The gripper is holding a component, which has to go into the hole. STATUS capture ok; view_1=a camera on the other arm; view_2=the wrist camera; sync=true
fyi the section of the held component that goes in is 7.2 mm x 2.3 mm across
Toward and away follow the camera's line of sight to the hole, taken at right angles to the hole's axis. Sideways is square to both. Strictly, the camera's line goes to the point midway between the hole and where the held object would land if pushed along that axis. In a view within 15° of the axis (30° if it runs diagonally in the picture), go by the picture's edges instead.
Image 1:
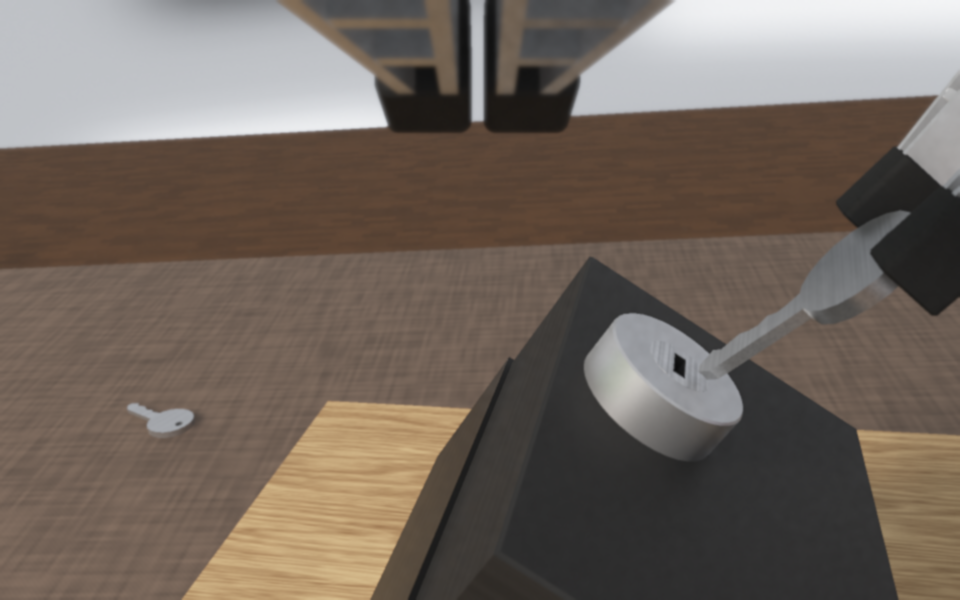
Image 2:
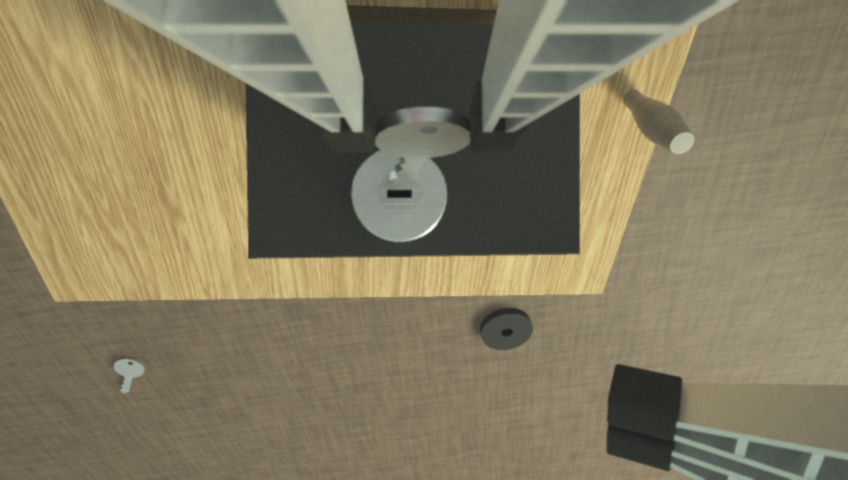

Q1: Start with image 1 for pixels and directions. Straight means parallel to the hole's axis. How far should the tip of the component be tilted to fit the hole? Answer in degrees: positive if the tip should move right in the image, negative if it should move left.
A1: +14°
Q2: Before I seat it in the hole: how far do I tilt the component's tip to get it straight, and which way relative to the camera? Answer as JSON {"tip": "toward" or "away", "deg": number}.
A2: {"tip": "toward", "deg": 3}
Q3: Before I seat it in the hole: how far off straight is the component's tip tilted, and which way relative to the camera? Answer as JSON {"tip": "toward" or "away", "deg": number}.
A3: {"tip": "away", "deg": 3}
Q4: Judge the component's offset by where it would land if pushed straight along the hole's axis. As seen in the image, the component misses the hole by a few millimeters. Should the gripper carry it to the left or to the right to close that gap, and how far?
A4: To the left, 4.0 mm
